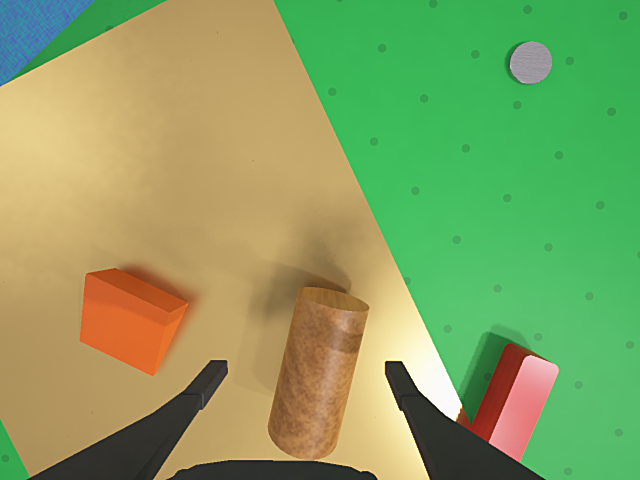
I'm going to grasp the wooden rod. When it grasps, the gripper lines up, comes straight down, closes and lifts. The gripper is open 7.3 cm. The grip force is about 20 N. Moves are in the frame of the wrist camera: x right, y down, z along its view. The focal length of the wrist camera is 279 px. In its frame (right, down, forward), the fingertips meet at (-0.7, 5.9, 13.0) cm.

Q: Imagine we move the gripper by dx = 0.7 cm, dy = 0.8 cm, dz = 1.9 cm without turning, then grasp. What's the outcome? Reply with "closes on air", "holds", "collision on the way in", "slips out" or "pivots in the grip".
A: holds

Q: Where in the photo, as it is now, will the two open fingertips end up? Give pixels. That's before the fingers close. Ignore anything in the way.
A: (252, 365) and (388, 365)

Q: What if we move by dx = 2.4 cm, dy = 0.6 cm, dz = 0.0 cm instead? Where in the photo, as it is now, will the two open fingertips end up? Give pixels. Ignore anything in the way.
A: (280, 380) and (437, 380)
